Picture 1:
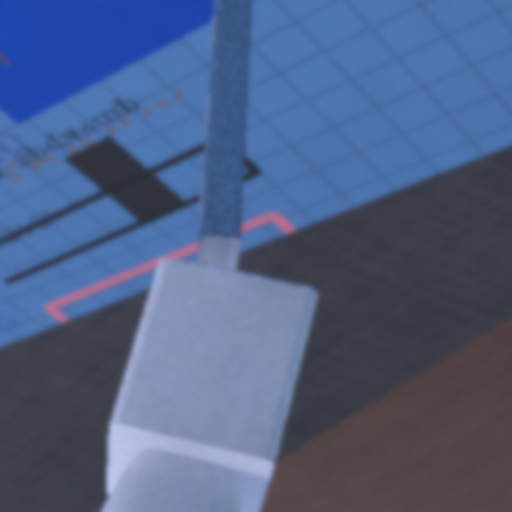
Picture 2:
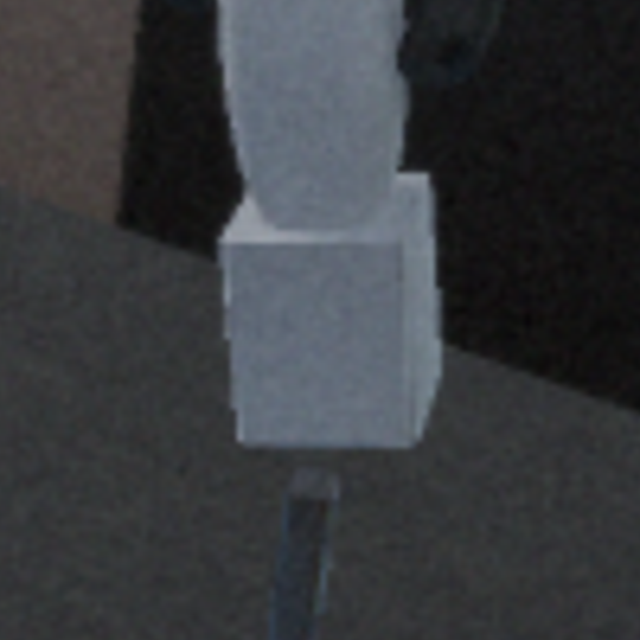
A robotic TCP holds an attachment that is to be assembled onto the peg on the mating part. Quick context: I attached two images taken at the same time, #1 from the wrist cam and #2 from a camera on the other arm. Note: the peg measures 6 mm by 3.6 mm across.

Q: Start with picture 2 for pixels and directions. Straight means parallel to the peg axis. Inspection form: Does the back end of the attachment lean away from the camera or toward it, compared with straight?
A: The back end leans 3° toward the camera.
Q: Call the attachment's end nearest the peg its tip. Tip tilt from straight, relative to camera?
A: 3° away from the camera.
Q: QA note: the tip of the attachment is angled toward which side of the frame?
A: Right
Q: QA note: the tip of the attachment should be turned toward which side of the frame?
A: Left
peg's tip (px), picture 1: [218, 257]
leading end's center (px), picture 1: [230, 316]
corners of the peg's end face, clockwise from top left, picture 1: [200, 236], [241, 238], [235, 277], [195, 275]
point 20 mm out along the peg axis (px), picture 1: [206, 450]
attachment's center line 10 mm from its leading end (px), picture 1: [202, 415]
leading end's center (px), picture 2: [342, 407]
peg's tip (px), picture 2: [313, 483]
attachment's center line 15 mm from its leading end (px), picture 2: [328, 223]
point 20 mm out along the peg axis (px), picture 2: [346, 238]
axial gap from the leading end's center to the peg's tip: 7 mm
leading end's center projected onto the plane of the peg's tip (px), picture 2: [331, 485]
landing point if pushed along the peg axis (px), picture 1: [233, 255]
